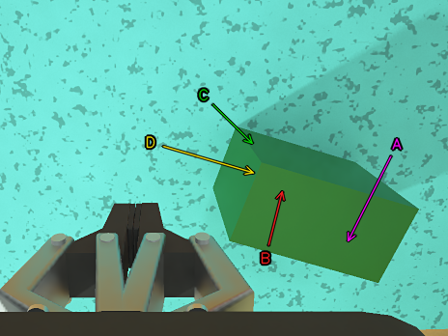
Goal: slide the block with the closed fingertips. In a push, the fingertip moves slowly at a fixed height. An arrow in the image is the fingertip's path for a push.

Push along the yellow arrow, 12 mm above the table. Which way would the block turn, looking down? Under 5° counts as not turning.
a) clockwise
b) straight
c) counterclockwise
b
